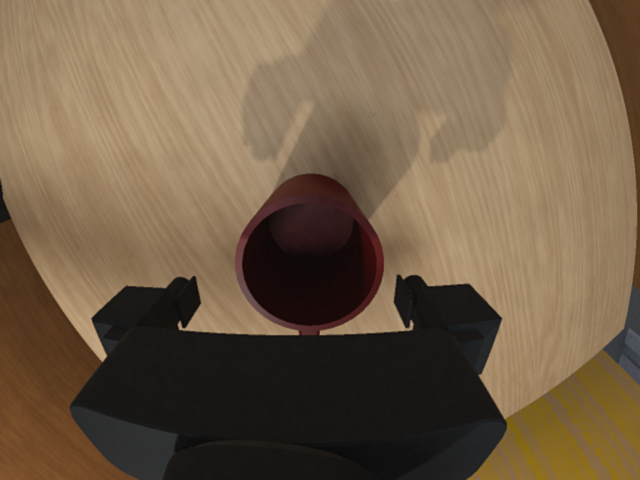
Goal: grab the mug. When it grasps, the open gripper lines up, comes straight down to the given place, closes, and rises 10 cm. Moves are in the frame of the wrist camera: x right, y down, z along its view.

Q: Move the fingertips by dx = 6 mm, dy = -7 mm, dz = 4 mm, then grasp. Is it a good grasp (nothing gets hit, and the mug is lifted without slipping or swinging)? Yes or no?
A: Yes

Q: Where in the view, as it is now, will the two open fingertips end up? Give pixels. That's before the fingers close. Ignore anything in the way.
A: (212, 274) and (405, 272)

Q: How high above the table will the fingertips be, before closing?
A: 83 mm
